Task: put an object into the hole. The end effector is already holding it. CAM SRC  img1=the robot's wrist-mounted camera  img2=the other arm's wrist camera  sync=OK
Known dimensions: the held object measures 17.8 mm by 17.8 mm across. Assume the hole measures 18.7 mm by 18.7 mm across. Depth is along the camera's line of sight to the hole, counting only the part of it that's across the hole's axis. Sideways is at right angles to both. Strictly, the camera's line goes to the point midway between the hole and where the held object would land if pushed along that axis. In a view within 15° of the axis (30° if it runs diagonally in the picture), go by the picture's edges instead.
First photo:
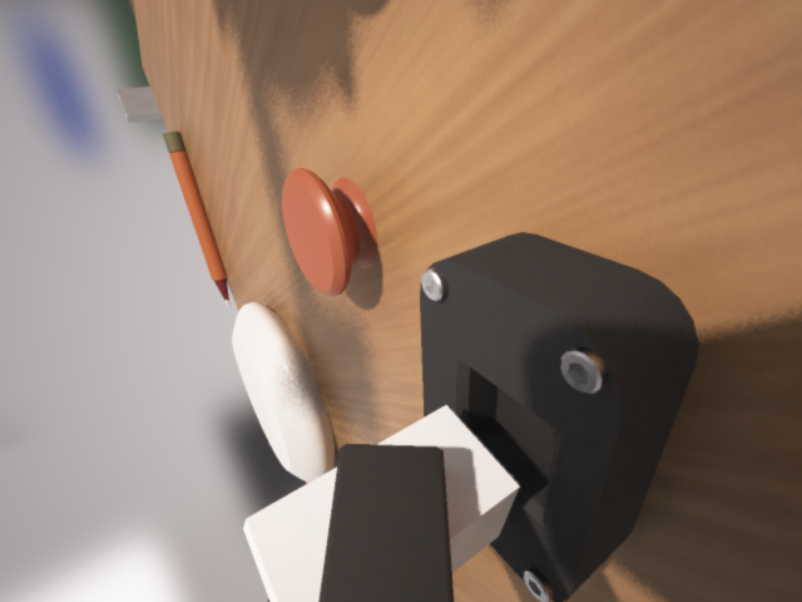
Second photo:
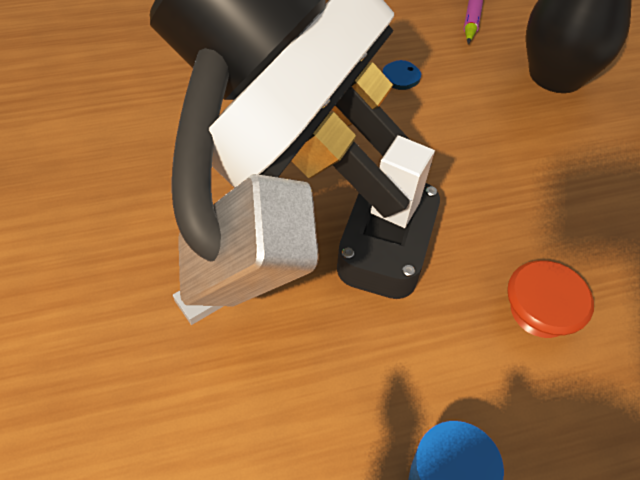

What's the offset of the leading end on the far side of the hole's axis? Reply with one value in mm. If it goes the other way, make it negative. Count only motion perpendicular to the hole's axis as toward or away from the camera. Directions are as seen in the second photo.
6.6

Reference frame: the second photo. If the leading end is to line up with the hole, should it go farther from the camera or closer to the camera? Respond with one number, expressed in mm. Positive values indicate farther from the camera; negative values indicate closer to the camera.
-6.6

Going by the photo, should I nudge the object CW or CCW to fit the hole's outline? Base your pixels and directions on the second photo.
Nudge it 10° CCW.

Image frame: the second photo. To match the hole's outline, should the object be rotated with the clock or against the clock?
against

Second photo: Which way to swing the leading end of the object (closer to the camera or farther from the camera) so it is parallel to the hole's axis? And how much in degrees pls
1 degree farther

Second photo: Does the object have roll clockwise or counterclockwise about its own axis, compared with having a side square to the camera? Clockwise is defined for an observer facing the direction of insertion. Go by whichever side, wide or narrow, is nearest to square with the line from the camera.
Clockwise

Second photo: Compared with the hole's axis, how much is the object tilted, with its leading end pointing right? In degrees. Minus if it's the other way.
-1

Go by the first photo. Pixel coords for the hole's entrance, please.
x=498, y=439

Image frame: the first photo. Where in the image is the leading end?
x=475, y=468

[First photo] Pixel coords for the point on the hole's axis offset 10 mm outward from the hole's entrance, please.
x=454, y=469

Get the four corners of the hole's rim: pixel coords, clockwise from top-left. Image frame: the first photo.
x=462, y=369, x=550, y=435, x=536, y=513, x=461, y=442

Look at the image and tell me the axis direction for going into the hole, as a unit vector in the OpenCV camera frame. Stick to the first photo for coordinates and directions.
[0.82, -0.33, 0.47]

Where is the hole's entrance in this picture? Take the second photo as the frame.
x=387, y=222

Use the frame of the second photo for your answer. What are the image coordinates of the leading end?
x=395, y=208

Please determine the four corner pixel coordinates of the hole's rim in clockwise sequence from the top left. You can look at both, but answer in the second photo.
x=373, y=203, x=410, y=213, x=401, y=242, x=363, y=232

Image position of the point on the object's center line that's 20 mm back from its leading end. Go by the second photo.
x=401, y=181

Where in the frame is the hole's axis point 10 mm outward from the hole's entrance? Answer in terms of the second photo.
x=389, y=209

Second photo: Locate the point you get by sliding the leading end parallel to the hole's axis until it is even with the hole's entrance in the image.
x=394, y=213

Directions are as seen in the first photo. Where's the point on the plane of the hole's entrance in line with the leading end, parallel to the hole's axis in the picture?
x=489, y=459

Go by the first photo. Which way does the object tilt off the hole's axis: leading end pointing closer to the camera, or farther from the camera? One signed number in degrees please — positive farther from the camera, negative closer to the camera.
-1

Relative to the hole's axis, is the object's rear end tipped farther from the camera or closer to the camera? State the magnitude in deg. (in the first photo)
1 degree farther
